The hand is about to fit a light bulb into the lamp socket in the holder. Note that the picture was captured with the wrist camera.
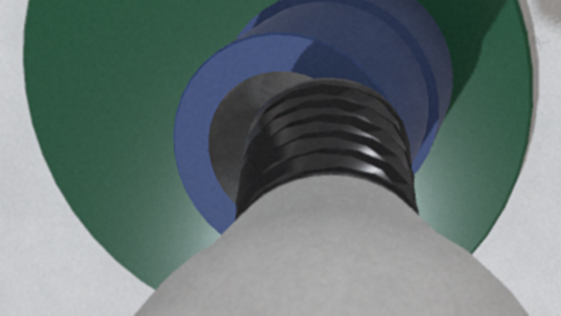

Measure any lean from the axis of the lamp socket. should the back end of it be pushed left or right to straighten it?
left
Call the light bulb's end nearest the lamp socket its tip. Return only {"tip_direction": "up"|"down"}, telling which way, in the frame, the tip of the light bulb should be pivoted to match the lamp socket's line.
{"tip_direction": "down"}
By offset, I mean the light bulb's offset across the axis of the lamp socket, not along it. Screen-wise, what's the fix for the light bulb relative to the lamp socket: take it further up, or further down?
Take it further down on the screen.
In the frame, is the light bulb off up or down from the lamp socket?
up
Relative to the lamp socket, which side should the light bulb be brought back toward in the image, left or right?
Left
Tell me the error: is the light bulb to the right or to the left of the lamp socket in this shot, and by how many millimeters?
To the right, 8.8 millimeters
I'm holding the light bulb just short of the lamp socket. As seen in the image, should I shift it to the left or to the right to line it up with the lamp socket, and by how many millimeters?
To the left, 8.8 mm
